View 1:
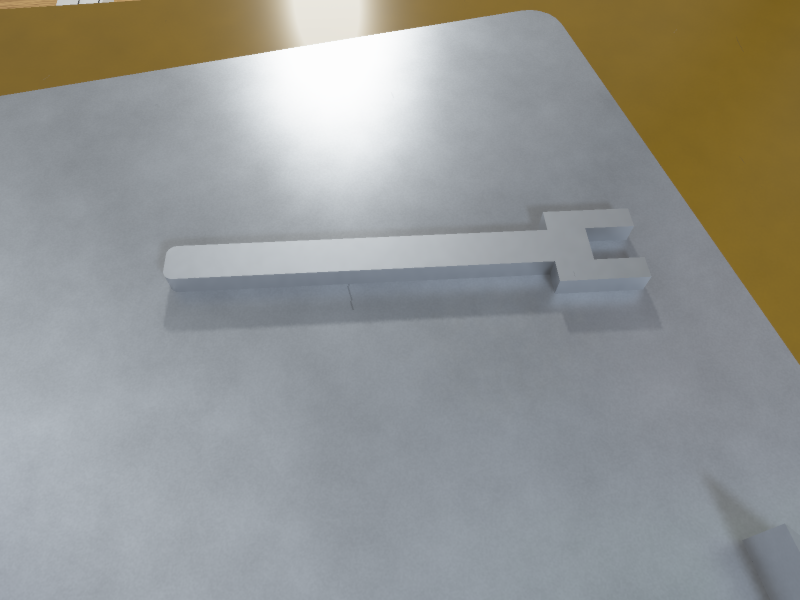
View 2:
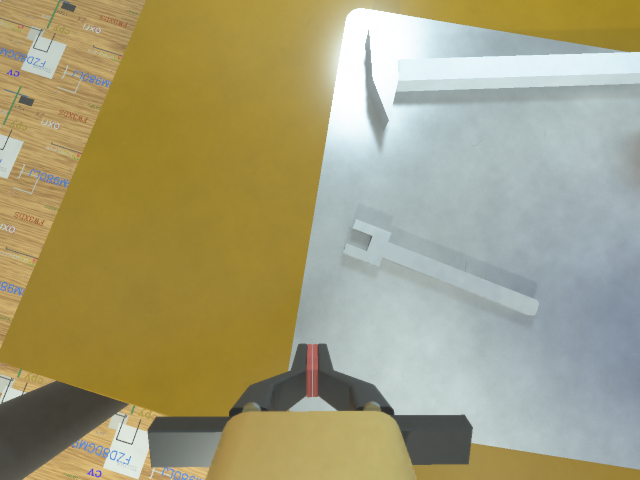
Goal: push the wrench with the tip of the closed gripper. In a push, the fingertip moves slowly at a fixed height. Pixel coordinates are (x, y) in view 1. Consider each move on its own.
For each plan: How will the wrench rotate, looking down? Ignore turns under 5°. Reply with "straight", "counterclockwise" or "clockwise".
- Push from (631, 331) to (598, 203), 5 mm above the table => counterclockwise
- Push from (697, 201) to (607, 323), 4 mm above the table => clockwise
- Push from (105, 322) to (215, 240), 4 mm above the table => clockwise
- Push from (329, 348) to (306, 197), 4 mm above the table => clockwise
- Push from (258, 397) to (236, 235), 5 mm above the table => clockwise
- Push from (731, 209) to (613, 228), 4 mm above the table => straight
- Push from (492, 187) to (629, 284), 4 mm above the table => clockwise
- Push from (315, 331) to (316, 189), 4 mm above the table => clockwise
